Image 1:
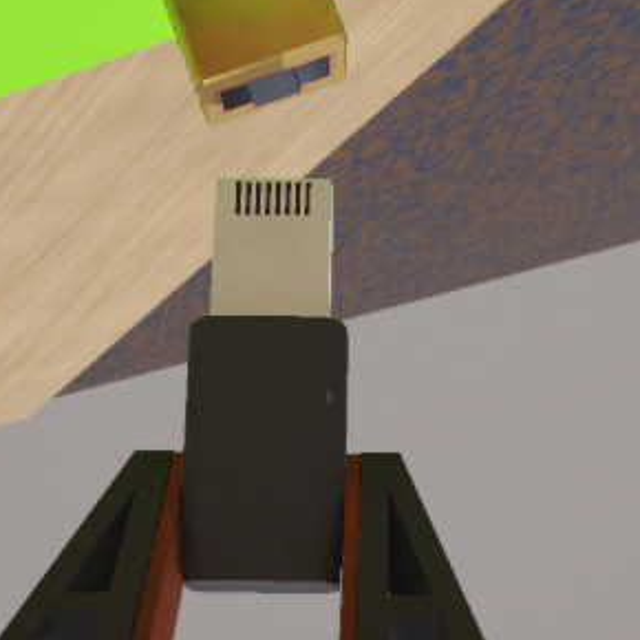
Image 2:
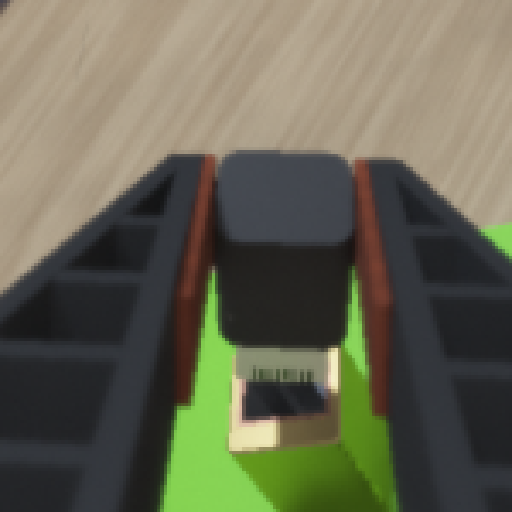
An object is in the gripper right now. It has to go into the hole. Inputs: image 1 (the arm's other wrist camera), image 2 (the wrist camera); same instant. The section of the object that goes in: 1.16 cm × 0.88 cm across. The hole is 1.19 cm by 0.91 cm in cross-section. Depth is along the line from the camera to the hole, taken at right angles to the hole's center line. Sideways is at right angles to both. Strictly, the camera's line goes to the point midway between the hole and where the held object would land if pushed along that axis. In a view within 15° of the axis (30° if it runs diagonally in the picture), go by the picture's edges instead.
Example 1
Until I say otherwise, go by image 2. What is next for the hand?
Swing the object's rear end 15° left and 16° away from the camera, pivoting on its leading end. Shift the object 2.6 mm left and 3.2 mm away from the camera. Then slide it straight in.

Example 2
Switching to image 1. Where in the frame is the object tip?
(275, 187)

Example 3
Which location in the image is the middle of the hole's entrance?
(276, 83)

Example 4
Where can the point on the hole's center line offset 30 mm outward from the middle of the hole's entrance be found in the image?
(375, 349)

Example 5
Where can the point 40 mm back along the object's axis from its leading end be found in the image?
(262, 586)

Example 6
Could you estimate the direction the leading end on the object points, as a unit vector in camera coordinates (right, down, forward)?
[0.01, -0.94, 0.33]

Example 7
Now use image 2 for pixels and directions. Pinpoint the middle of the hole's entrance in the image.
(284, 393)

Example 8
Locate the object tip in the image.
(282, 357)

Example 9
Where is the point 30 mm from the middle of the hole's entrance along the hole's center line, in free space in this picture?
(197, 274)

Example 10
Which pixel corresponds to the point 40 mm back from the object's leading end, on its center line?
(284, 196)

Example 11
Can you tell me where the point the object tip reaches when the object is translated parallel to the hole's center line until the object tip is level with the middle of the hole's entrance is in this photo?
(311, 398)

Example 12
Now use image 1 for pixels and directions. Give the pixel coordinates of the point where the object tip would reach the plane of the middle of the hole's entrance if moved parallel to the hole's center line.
(240, 92)

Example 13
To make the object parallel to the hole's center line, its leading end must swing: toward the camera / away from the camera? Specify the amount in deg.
toward, 7°

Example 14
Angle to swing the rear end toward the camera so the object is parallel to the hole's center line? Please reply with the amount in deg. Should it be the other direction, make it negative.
-7

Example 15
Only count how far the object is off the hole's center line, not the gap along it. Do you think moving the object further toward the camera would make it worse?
Yes

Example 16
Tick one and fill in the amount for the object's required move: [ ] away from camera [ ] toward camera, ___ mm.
Away from camera, 1.5 mm
